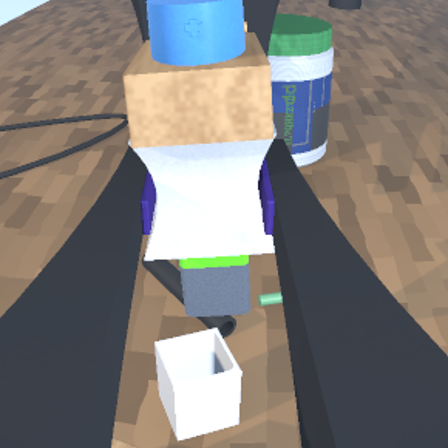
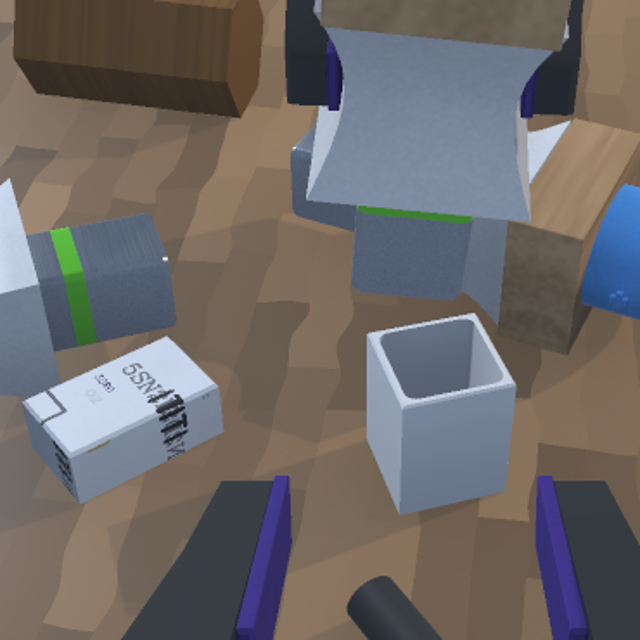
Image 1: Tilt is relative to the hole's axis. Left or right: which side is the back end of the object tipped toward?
Left
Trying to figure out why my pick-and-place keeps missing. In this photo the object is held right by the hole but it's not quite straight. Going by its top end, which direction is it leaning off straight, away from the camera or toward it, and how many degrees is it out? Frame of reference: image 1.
Away from the camera, 4°
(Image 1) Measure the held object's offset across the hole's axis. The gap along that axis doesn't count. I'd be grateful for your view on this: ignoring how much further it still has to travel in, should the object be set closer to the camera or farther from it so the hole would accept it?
closer
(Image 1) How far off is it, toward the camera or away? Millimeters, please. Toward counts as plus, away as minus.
-1.7 mm
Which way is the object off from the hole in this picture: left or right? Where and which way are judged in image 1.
right
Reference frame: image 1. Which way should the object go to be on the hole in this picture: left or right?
left
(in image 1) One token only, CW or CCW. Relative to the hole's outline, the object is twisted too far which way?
CW
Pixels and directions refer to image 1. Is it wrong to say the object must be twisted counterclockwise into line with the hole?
No
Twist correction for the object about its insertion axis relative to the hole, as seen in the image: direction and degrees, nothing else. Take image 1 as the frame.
counterclockwise 20°
